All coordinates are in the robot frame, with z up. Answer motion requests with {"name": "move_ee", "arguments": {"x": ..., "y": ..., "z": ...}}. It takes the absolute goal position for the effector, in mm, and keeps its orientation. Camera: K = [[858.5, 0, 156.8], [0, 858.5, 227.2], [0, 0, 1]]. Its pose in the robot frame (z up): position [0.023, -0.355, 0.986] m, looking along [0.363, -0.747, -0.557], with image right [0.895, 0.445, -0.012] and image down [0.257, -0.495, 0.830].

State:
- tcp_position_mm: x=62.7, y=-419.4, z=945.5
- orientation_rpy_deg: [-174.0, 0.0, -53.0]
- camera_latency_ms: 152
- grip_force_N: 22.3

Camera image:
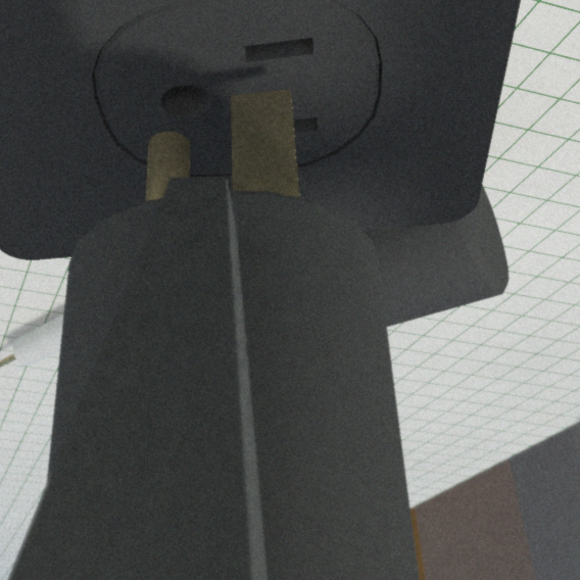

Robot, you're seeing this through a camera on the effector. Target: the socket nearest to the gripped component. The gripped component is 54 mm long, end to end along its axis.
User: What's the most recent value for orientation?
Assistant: [-174.0, 0.0, -53.0]

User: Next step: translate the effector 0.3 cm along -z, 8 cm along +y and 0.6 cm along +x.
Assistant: {"name": "move_ee", "arguments": {"x": 68.7, "y": -339.4, "z": 942.5}}
